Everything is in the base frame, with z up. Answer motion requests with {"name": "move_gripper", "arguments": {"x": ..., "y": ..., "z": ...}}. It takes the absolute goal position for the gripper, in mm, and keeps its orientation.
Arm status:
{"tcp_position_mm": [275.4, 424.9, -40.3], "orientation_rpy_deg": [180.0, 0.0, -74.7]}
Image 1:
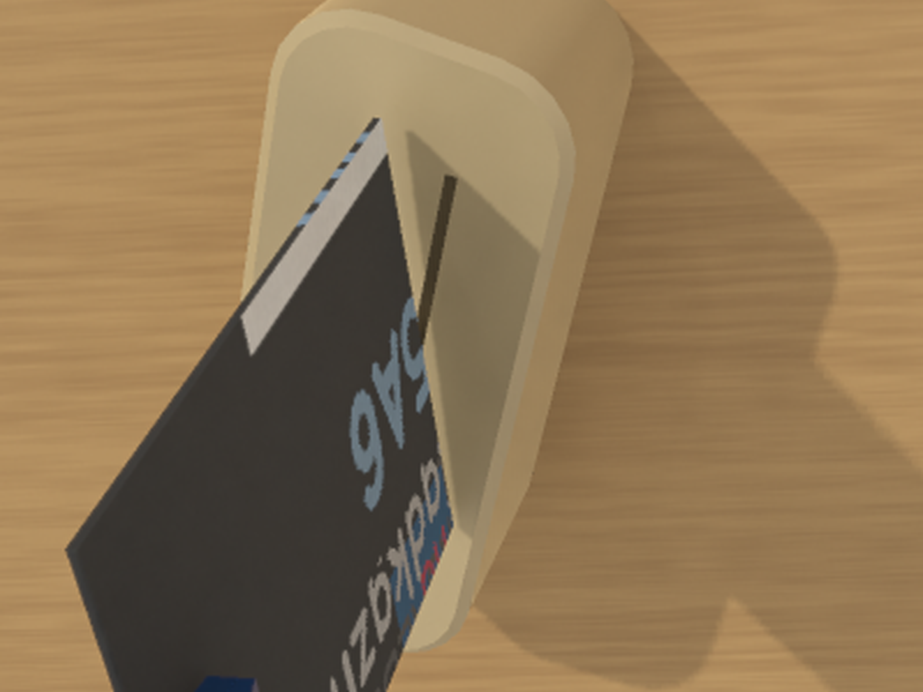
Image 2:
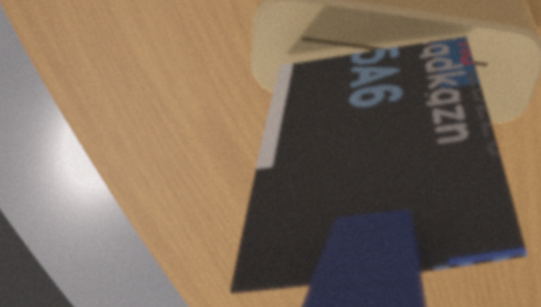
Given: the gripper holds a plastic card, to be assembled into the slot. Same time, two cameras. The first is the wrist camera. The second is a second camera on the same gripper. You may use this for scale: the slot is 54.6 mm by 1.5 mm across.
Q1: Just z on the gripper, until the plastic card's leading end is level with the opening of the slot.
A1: {"name": "move_gripper", "arguments": {"x": 275.4, "y": 424.9, "z": -42.3}}
